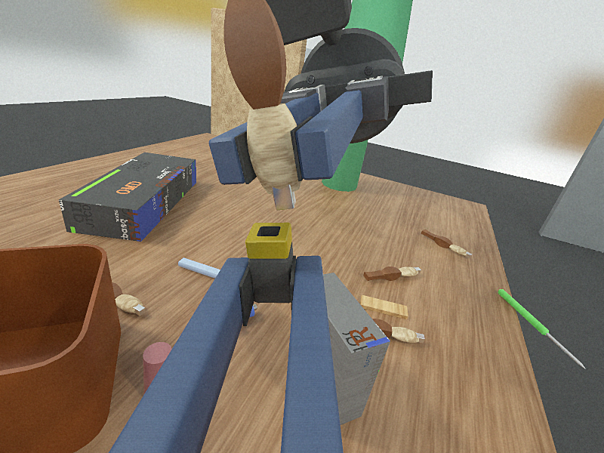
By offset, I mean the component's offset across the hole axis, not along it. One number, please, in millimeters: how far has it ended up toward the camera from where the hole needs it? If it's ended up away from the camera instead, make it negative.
-2.1 mm
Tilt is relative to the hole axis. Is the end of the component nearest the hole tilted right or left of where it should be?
right
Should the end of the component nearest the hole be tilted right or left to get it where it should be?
left
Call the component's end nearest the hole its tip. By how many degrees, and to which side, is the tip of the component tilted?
6° to the right
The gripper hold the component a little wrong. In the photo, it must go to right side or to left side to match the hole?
Left side
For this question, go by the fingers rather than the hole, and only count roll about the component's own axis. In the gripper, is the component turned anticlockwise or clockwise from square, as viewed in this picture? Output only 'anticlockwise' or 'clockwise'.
anticlockwise
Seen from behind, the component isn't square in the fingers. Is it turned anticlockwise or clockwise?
anticlockwise
